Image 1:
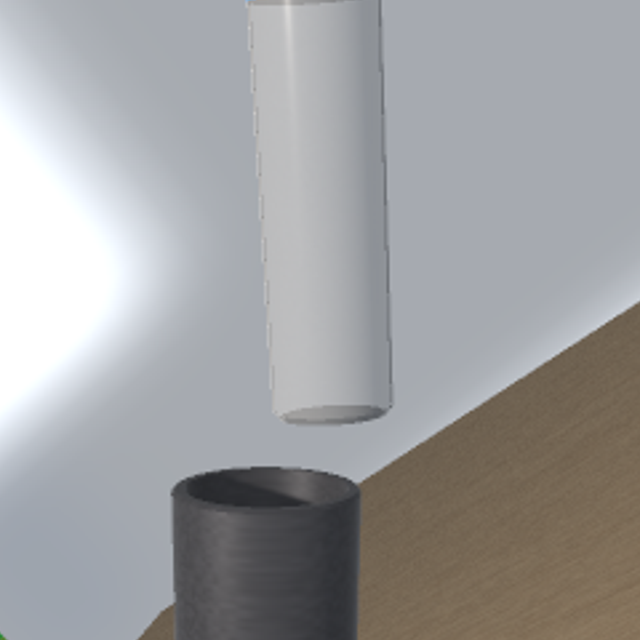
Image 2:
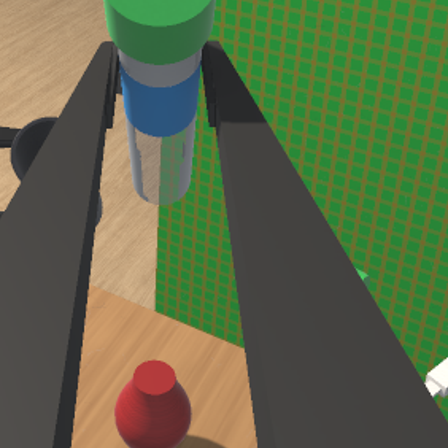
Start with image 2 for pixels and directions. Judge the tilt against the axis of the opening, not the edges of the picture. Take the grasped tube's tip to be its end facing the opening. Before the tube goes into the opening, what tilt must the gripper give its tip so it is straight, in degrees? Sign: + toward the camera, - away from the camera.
-4°
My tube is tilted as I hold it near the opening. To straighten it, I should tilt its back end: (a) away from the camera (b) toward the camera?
b
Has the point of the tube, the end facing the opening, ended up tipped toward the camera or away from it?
Toward the camera
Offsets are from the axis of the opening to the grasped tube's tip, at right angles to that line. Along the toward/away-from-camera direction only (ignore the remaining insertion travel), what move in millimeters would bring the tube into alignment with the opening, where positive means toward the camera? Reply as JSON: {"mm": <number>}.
{"mm": -16.3}
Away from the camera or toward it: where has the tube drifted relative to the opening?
Toward it
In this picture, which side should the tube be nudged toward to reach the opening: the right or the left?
It should be nudged toward the left.
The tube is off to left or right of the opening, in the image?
Right
